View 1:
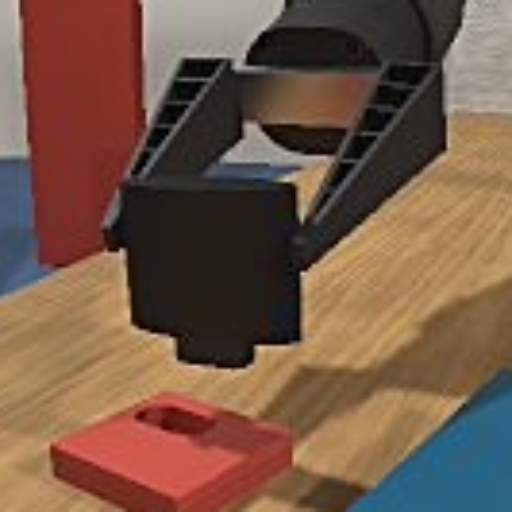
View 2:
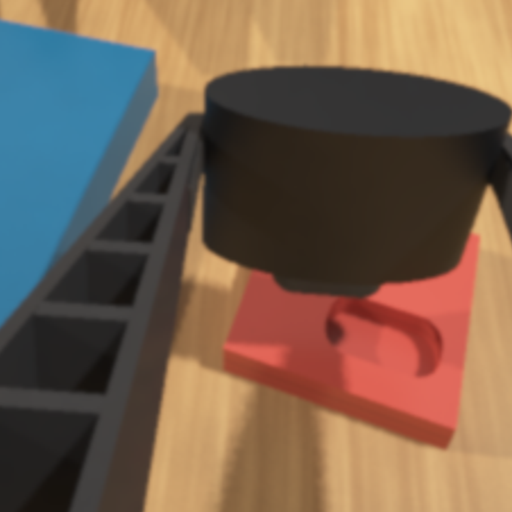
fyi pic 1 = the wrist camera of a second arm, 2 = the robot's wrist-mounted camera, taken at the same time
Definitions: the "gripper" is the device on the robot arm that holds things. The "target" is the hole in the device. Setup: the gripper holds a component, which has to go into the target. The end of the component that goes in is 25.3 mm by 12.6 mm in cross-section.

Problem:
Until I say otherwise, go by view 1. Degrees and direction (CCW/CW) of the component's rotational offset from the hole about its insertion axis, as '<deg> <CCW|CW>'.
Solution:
15 CCW
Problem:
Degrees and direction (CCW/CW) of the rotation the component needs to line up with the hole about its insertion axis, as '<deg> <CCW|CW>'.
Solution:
15 CW
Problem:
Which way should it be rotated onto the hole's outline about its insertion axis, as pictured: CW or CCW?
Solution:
CW
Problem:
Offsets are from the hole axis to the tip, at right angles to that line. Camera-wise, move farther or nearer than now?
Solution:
Farther
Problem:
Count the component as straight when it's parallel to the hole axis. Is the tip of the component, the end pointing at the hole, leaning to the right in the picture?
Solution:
Yes
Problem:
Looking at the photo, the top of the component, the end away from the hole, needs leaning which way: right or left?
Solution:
right
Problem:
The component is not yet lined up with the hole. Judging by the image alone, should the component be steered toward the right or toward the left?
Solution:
Toward the left
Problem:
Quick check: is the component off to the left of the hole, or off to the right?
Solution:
It's off to the right.
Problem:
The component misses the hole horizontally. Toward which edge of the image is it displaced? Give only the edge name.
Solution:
right
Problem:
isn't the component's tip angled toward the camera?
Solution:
no
